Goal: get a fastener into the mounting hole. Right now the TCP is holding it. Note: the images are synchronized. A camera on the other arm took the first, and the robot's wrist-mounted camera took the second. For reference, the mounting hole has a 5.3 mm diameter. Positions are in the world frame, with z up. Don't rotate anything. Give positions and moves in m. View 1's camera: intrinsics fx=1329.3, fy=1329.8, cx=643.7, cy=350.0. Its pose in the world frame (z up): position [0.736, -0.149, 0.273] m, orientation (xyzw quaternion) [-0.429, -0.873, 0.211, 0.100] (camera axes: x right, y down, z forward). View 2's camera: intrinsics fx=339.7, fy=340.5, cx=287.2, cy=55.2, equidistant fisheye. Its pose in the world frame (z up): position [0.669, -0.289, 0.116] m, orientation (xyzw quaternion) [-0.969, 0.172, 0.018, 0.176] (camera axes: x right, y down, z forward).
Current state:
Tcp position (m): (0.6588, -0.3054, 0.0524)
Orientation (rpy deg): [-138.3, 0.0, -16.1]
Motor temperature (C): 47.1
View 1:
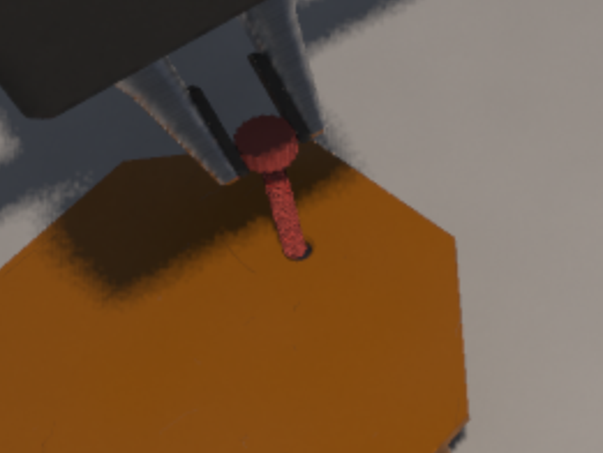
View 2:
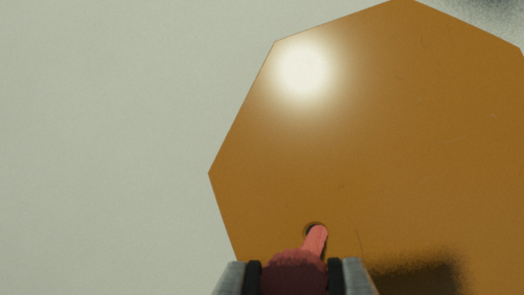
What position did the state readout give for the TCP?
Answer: (0.6588, -0.3054, 0.0524)
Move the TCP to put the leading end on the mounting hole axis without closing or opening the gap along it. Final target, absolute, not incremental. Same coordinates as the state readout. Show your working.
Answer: Now at (0.6588, -0.3054, 0.0524)
Move by (-0.0010, 0.0000, 0.0000)
x: 0.6588 - 0.0010 = 0.6578
y: -0.3054 + 0.0000 = -0.3054
z: 0.0524 + 0.0000 = 0.0524
Answer: (0.6578, -0.3054, 0.0524)
